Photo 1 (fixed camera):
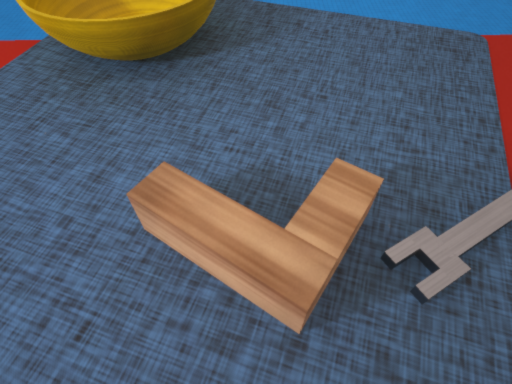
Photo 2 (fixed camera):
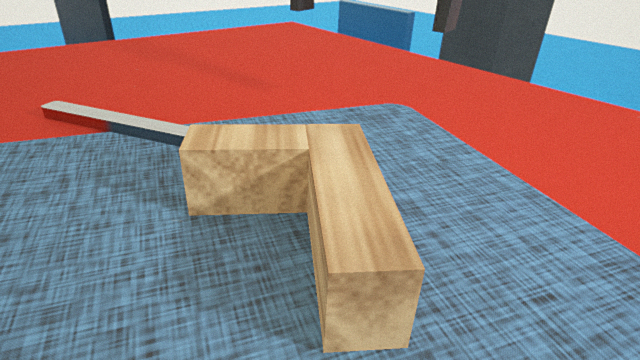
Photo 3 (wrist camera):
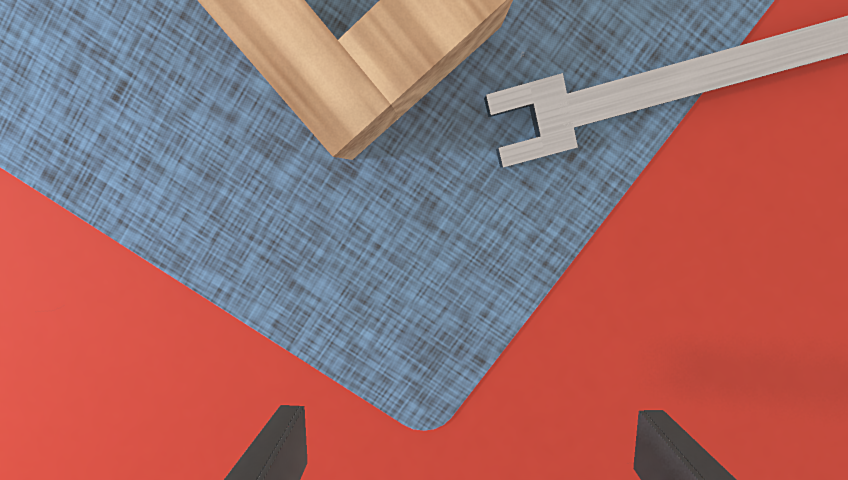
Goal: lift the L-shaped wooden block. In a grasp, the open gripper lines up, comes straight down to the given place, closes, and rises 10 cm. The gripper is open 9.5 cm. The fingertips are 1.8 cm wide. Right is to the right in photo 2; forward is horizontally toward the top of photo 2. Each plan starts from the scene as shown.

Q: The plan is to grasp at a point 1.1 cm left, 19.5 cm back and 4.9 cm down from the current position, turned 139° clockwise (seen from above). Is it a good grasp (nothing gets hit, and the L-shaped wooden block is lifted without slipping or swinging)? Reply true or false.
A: true

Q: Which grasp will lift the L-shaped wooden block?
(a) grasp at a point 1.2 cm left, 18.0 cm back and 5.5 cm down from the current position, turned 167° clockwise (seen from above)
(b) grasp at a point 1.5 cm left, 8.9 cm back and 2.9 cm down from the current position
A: (a)

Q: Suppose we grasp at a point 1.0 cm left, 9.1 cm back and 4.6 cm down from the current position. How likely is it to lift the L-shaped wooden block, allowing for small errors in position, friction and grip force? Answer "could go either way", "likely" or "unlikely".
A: unlikely

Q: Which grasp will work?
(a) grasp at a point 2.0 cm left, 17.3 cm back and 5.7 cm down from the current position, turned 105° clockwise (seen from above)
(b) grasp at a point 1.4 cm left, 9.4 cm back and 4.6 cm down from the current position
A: (a)

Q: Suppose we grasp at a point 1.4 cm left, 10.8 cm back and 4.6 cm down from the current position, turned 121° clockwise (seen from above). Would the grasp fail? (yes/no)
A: yes

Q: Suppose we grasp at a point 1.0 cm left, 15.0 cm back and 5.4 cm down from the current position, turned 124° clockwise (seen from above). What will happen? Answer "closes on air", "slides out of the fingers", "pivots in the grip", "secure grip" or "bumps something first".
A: secure grip

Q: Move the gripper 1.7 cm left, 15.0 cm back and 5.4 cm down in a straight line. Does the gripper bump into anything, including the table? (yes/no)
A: yes

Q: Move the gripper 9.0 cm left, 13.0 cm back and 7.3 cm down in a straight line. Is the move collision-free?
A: No

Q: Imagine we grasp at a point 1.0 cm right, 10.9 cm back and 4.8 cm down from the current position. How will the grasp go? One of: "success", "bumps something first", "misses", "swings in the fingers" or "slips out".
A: slips out

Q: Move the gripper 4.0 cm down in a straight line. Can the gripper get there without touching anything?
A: Yes.

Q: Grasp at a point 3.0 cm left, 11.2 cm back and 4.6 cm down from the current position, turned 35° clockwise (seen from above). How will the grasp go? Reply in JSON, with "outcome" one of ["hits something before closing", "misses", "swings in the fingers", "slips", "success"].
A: {"outcome": "hits something before closing"}

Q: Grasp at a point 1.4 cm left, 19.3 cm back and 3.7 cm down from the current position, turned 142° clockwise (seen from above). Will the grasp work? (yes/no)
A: yes

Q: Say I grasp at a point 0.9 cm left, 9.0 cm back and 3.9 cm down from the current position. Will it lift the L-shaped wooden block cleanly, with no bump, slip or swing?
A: No

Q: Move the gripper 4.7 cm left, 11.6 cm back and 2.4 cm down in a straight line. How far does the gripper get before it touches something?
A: All the way
